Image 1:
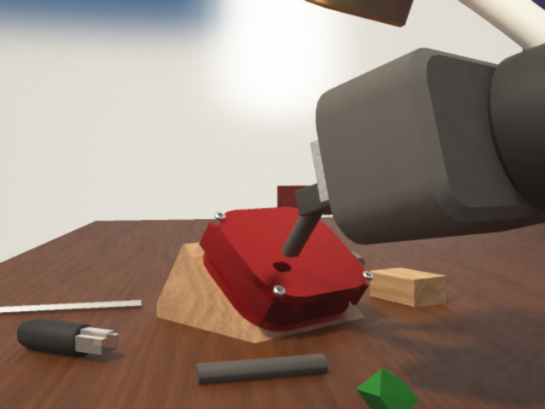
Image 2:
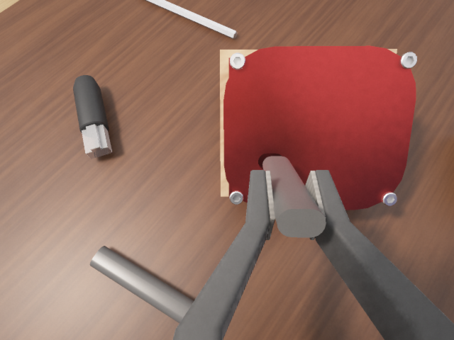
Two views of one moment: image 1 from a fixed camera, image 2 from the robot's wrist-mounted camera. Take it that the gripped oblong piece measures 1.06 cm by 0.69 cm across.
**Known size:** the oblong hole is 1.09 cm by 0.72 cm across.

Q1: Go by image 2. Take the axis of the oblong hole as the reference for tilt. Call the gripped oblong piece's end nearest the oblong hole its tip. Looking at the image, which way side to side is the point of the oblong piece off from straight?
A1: Right
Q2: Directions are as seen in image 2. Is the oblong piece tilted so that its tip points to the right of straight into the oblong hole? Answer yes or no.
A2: yes
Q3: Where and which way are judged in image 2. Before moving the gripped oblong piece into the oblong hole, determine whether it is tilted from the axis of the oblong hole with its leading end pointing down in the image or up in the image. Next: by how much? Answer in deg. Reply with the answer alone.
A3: up, 2°
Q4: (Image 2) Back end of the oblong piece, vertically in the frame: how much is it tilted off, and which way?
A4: 2°, down
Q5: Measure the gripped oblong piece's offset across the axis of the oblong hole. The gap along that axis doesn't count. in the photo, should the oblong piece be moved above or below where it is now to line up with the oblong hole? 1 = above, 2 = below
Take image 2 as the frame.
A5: 2
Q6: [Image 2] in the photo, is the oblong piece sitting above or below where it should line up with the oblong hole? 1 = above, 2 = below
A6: 1
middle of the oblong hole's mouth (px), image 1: (282, 266)
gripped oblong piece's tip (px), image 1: (290, 252)
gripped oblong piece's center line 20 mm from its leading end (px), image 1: (307, 222)
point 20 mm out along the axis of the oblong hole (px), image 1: (299, 236)
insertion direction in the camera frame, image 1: [-0.40, 0.78, 0.48]
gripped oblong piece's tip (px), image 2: (276, 164)
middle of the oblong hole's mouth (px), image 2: (271, 161)
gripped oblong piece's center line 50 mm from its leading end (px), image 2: (300, 220)
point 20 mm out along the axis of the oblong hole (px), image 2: (277, 173)
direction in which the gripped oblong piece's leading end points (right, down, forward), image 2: [0.05, -0.27, 0.96]
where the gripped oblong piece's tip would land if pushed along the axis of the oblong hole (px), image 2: (273, 160)
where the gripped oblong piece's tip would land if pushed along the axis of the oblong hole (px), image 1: (282, 265)
